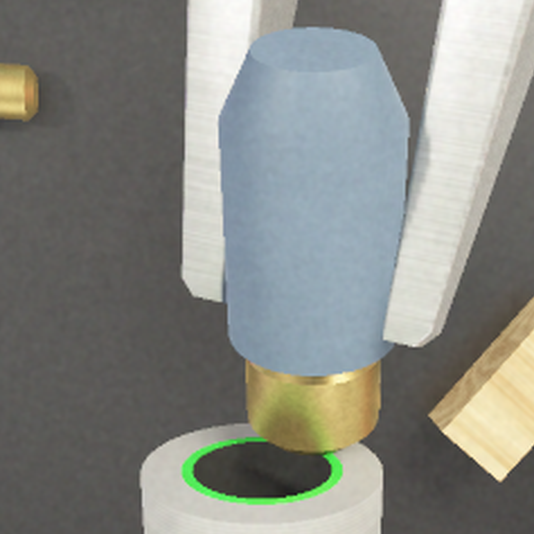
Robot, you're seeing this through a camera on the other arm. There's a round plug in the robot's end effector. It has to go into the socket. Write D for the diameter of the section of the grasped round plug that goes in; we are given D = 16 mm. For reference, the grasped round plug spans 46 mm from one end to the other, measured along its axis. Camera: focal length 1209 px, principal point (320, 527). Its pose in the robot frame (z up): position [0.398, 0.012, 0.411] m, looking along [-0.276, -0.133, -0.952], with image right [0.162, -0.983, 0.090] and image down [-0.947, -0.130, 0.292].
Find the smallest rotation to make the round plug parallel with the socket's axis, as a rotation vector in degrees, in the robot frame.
[-2, 13, -2]
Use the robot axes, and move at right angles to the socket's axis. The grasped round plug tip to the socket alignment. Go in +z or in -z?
+z
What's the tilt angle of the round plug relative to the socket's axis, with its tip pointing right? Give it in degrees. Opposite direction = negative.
1
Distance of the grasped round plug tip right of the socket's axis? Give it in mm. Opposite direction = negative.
6.1
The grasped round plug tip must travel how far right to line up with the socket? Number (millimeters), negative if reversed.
-6.1
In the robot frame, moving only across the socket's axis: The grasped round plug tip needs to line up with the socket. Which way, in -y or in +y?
+y
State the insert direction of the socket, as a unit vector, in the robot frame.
[-0.97, -0.16, -0.18]
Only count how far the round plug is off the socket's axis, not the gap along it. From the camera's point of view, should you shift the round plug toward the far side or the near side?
The near side
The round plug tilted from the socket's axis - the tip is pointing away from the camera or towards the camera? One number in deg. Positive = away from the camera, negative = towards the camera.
13
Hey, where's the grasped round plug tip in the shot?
(313, 428)
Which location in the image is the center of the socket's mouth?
(262, 468)
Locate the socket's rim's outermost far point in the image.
(263, 441)
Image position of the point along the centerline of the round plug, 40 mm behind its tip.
(313, 107)
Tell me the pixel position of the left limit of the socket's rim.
(192, 468)
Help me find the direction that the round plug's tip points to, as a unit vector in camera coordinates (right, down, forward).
[0.00, 0.76, 0.65]
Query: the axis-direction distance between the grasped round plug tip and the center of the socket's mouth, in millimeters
1.4 mm
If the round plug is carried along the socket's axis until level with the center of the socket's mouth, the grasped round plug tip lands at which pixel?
(312, 438)
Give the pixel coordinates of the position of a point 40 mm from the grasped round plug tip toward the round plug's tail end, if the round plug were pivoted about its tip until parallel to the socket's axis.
(317, 84)
